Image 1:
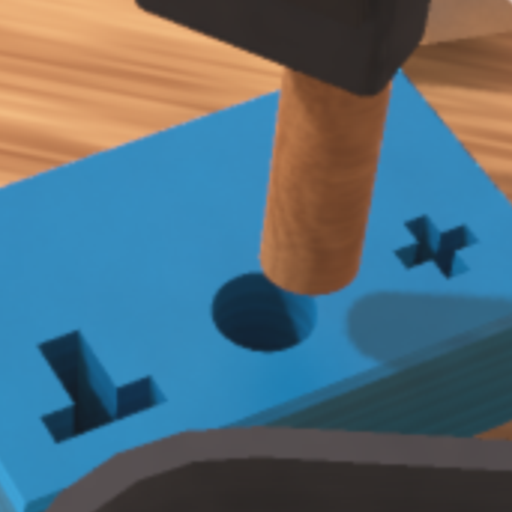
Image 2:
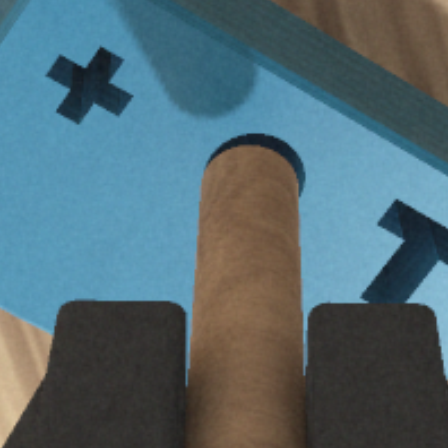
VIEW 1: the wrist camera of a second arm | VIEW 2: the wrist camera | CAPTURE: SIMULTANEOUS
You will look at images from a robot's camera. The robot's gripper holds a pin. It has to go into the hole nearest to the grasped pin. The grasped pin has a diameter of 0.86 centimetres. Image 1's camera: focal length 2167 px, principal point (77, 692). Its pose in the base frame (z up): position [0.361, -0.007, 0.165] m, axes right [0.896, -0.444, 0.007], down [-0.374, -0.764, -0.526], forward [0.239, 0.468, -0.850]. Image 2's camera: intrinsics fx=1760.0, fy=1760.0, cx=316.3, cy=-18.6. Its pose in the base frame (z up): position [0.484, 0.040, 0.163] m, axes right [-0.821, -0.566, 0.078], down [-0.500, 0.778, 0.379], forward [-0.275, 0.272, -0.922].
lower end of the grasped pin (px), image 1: (309, 259)
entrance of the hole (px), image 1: (264, 311)
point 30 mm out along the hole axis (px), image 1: (295, 50)
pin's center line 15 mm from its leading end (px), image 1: (330, 123)
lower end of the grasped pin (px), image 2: (249, 188)
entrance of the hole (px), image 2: (254, 178)
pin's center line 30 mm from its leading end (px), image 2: (246, 394)
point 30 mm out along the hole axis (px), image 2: (271, 365)
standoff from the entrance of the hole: 7.7 mm
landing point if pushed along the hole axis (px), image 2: (246, 147)
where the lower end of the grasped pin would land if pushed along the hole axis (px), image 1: (301, 319)

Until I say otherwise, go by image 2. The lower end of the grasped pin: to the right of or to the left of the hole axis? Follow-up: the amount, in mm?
left, 0.5 mm

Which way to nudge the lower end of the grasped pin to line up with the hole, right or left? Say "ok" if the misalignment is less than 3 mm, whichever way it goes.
ok

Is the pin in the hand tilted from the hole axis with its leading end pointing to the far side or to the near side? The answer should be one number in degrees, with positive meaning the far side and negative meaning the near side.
0

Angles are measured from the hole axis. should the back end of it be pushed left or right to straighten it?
right

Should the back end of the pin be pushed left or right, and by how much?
Right, 3°

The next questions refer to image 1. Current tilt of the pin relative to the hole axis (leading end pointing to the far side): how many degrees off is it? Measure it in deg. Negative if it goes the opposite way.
-3

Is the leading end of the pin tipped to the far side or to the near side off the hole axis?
near side
